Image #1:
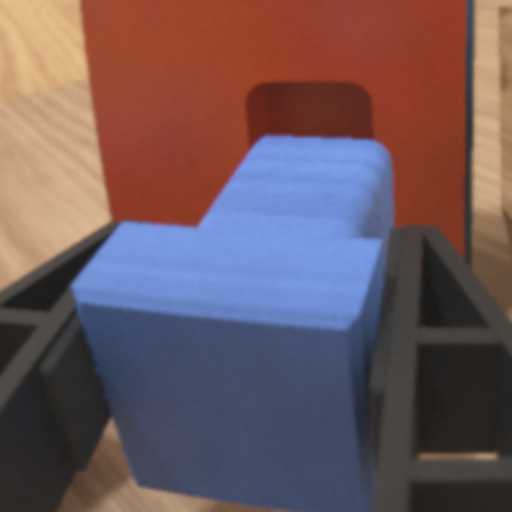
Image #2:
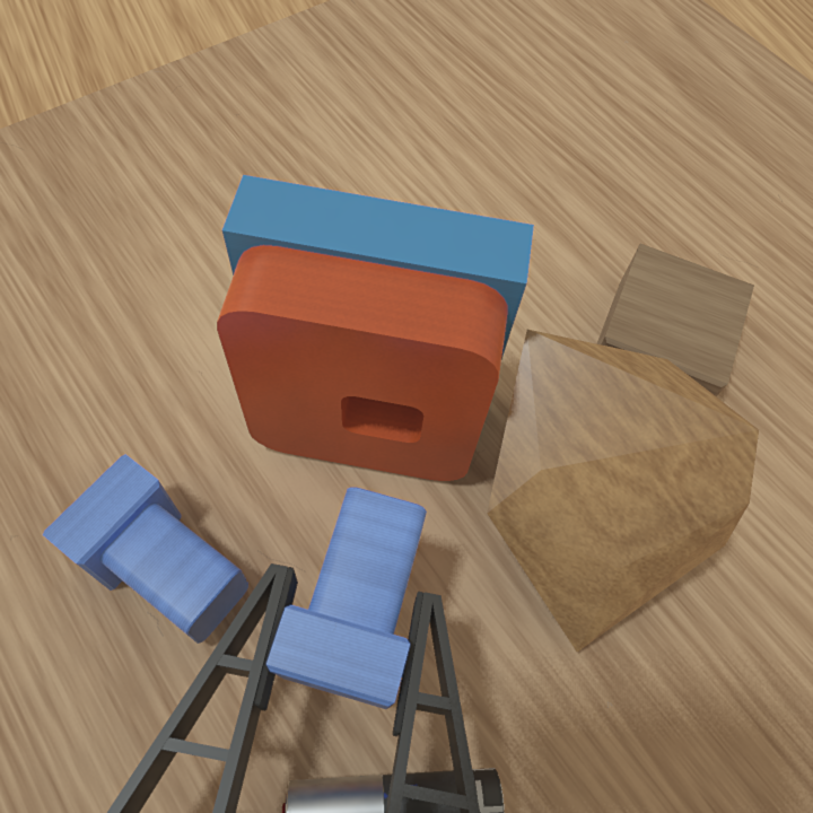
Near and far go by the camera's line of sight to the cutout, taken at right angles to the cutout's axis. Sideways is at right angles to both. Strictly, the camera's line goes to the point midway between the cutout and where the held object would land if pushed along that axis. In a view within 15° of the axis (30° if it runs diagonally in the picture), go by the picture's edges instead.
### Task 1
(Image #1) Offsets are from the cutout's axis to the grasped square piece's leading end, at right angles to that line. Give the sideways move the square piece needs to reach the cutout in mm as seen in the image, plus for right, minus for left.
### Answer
-5 mm
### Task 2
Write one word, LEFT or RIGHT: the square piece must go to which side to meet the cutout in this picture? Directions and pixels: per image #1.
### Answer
LEFT
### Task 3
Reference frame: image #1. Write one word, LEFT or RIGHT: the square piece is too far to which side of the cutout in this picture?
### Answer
RIGHT
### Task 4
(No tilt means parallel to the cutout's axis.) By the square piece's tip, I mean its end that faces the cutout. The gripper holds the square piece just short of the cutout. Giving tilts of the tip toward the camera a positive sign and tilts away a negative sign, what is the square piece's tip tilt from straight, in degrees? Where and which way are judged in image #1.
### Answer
+5.5°
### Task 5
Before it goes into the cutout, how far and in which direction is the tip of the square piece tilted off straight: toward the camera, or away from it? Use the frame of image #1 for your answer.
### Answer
5.5° toward the camera
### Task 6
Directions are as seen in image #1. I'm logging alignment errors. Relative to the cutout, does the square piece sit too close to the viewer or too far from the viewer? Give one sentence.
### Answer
It sits too close to the viewer.
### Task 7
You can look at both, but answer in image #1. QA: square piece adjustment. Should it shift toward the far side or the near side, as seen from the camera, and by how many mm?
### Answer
Far side, 2 mm
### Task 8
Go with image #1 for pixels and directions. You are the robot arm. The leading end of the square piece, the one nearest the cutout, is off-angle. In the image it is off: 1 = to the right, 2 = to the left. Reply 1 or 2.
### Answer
1
